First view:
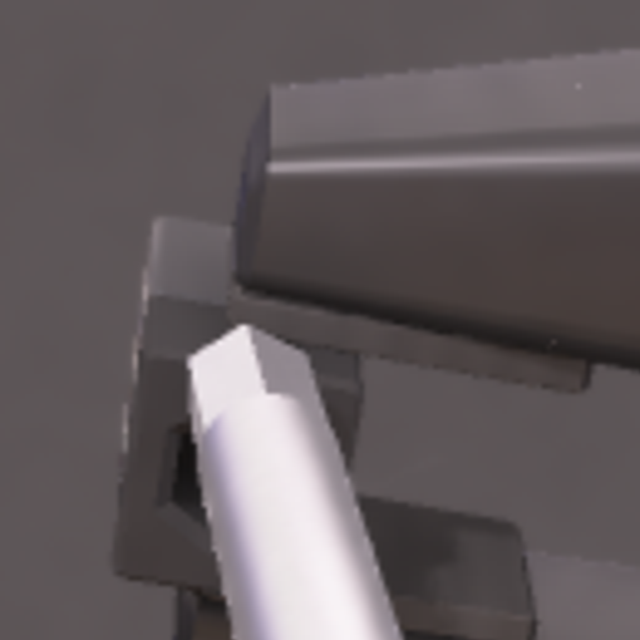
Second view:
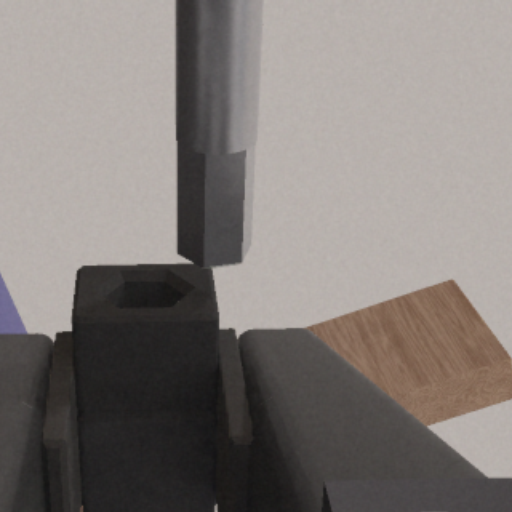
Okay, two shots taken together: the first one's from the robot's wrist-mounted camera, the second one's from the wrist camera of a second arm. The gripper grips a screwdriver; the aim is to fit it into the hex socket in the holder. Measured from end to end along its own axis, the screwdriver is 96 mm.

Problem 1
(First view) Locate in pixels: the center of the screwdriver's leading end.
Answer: [247, 386]
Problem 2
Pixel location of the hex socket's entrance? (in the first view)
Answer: [236, 483]
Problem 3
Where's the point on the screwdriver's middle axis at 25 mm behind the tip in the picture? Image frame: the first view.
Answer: [305, 595]
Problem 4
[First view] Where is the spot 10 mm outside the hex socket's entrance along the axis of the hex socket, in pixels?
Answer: [235, 559]
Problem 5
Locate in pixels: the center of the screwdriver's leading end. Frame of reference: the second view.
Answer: [214, 253]
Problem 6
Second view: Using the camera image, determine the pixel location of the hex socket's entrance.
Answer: [144, 288]
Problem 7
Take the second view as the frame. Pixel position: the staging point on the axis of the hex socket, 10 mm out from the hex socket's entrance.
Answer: [142, 172]
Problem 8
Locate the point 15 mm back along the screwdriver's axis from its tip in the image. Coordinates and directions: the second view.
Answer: [217, 73]
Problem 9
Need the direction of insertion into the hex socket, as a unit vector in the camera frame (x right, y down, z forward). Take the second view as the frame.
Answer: [0.02, 0.86, 0.50]
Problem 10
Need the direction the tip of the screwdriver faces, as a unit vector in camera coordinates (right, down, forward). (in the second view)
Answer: [0.02, 0.81, 0.58]
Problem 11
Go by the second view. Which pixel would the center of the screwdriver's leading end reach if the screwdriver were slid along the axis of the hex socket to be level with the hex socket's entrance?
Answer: [213, 285]
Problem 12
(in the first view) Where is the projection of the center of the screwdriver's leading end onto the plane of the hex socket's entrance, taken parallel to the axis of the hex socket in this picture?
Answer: [247, 367]
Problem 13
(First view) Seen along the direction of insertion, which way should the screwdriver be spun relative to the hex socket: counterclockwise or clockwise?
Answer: It should be spun clockwise.
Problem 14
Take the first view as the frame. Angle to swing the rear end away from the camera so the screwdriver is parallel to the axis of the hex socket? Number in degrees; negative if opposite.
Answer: -1.0
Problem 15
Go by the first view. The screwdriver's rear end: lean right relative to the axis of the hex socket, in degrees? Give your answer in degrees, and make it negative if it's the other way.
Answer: +5.3
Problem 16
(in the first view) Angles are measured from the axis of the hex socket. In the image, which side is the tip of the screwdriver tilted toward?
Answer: Left
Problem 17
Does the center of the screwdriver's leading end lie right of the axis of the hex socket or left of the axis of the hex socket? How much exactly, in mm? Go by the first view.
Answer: right, 1 mm
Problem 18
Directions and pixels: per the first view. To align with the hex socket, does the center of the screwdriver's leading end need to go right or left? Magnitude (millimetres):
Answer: left, 1 mm
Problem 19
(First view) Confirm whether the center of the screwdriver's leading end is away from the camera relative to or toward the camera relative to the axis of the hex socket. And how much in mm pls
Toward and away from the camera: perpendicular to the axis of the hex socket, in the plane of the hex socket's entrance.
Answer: toward, 6 mm
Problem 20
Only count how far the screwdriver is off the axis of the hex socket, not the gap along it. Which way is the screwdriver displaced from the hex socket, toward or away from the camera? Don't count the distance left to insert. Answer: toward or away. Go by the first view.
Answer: toward
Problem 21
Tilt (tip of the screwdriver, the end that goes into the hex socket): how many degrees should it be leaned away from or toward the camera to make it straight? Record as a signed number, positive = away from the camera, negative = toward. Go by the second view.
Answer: -5.4°
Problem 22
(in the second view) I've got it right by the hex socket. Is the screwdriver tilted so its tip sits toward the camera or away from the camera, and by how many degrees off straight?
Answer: Tip away from the camera, 5.4°
